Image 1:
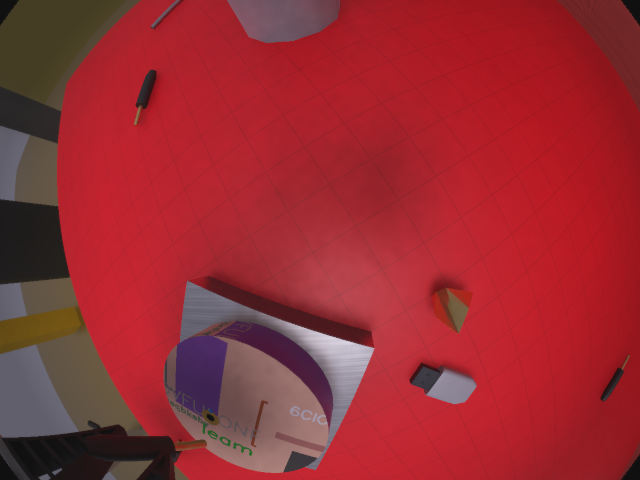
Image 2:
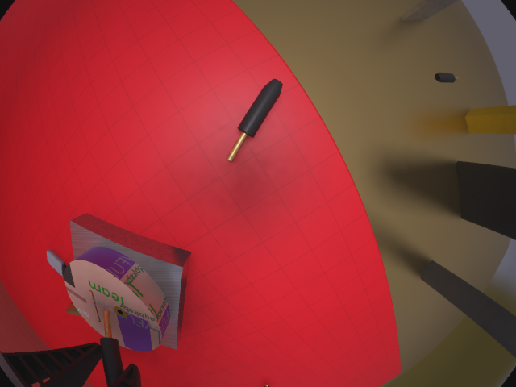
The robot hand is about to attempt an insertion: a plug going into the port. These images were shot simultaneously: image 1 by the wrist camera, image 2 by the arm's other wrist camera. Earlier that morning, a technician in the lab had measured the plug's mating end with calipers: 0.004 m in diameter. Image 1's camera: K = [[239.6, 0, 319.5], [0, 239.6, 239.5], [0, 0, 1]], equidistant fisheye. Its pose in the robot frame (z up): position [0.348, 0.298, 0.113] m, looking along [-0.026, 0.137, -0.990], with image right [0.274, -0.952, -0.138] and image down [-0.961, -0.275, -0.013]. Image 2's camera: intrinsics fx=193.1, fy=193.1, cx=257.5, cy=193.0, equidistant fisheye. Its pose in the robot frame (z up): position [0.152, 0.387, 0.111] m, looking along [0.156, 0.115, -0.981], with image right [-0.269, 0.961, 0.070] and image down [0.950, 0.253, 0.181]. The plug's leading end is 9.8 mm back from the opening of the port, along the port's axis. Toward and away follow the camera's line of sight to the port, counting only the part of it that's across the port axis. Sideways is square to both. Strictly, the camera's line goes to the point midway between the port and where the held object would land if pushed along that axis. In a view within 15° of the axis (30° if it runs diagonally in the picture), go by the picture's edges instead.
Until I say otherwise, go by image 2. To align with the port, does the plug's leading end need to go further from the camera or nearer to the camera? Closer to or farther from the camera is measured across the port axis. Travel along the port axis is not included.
further

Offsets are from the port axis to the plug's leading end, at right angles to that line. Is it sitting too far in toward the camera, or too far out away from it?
Too far in toward the camera

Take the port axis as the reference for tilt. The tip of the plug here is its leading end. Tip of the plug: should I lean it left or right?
Right.

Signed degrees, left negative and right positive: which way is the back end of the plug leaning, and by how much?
+33°
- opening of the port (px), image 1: [210, 417]
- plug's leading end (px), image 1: [205, 443]
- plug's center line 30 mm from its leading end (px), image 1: [143, 448]
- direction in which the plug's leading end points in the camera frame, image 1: [0.51, 0.39, 0.77]
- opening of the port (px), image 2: [120, 312]
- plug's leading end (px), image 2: [106, 311]
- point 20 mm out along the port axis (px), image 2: [105, 333]
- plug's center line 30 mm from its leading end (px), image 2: [112, 361]
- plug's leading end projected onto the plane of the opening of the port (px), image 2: [114, 301]
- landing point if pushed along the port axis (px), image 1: [215, 431]
